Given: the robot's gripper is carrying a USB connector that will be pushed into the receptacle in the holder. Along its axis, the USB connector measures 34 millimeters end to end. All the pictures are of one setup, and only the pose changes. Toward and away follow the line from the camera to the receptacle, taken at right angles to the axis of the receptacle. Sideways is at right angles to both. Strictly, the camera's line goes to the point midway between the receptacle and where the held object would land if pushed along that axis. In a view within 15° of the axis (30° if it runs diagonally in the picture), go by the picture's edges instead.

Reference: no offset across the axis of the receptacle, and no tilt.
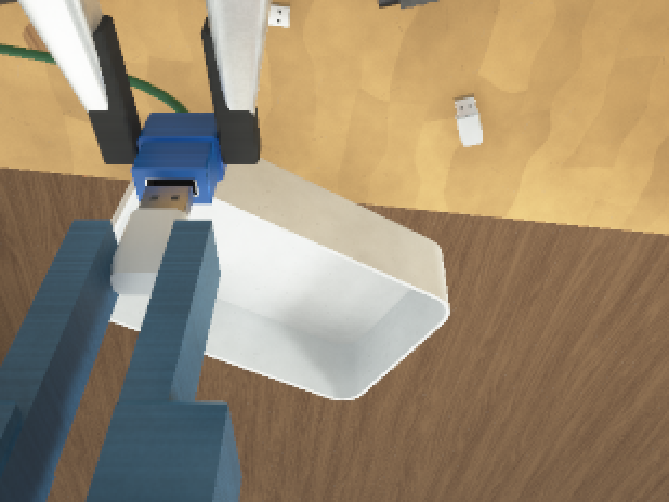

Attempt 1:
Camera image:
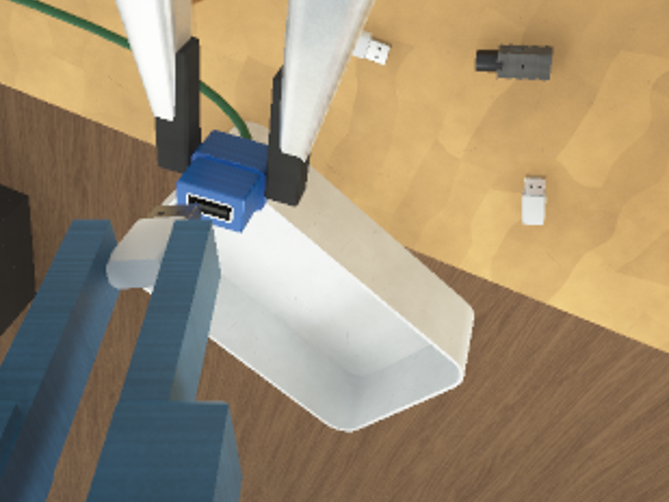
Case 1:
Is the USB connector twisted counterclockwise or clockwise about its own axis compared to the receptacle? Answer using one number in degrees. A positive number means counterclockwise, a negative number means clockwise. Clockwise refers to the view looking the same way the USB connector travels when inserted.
17
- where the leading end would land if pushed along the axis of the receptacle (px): (189, 197)

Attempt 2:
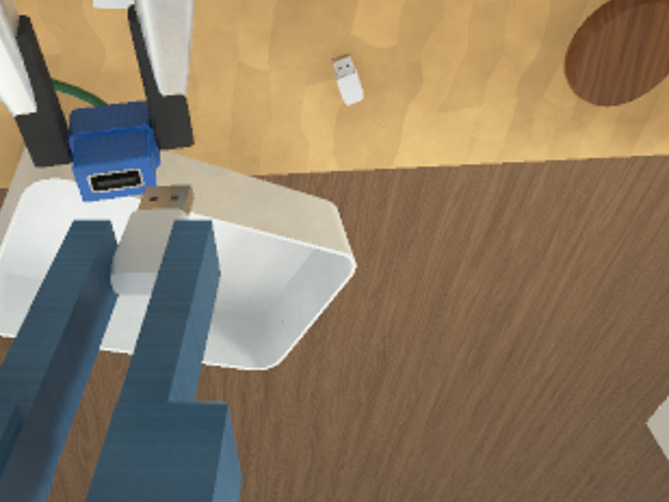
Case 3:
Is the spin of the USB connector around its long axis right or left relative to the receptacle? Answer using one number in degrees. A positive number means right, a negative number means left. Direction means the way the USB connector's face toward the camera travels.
-2
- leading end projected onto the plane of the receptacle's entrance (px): (168, 174)

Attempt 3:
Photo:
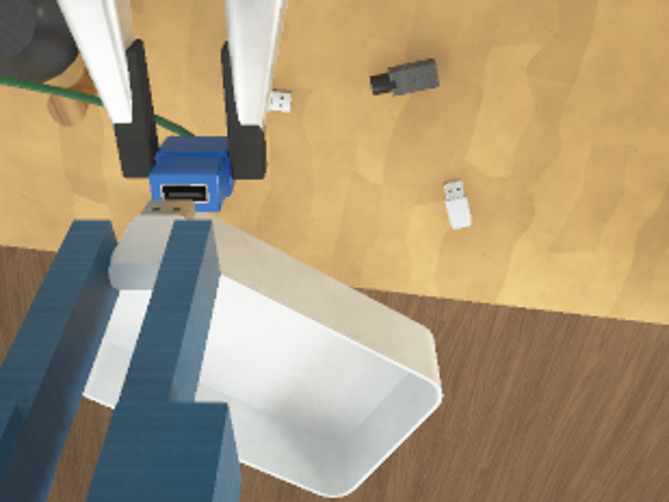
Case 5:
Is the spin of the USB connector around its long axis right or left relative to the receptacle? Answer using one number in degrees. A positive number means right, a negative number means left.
-1
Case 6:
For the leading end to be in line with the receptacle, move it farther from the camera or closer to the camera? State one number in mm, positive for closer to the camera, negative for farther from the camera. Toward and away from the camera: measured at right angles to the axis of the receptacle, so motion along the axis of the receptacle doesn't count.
-3.2
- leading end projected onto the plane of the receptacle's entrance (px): (184, 182)

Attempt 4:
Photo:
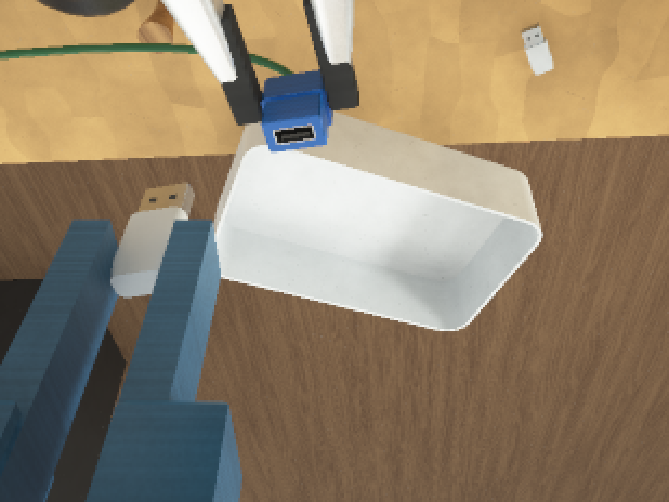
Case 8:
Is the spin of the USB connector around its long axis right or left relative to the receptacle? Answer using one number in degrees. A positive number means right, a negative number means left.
-1
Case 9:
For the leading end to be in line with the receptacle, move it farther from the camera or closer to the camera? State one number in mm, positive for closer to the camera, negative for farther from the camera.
-6.9
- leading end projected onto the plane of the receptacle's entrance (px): (200, 95)

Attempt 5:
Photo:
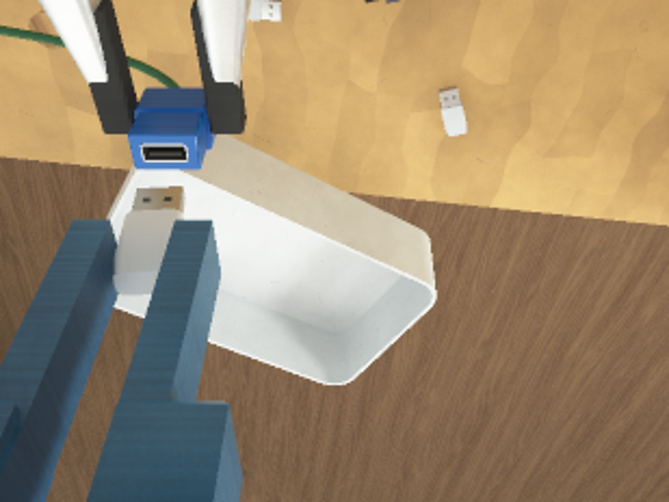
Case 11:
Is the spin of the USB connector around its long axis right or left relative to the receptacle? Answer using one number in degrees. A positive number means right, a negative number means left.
0
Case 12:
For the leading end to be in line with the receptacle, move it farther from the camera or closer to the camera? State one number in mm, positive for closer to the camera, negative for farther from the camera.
-4.8
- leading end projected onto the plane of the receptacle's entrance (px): (179, 144)

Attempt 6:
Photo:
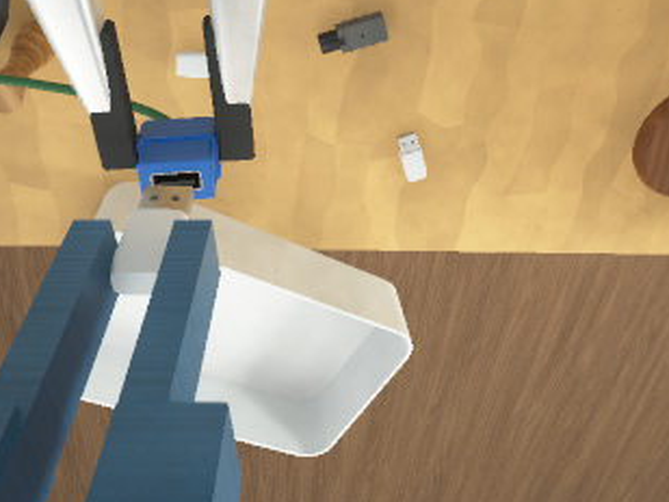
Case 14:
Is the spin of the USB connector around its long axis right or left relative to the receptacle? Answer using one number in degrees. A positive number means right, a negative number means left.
1
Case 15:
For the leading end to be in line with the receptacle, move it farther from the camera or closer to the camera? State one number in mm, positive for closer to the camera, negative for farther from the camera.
-1.1
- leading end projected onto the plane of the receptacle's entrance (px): (172, 177)

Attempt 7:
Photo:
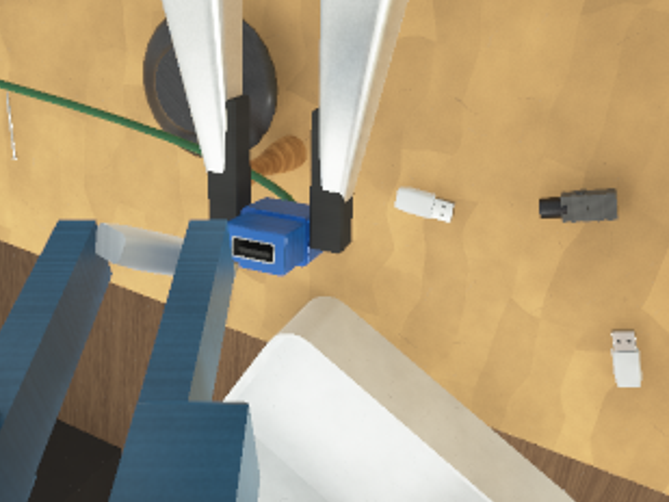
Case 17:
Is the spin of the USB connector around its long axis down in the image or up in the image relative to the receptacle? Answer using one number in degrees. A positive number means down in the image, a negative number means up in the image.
5
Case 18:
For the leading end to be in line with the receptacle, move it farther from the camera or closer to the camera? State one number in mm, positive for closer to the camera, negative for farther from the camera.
1.4
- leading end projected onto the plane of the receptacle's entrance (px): (247, 249)
